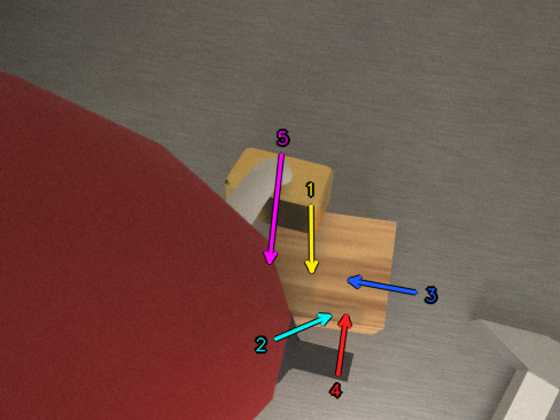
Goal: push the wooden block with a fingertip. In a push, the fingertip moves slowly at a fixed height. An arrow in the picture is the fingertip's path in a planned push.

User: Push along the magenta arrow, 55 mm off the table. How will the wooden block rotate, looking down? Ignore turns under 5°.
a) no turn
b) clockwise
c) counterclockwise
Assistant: c

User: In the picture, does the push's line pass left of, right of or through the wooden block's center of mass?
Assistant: Left of it

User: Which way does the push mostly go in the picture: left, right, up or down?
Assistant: down
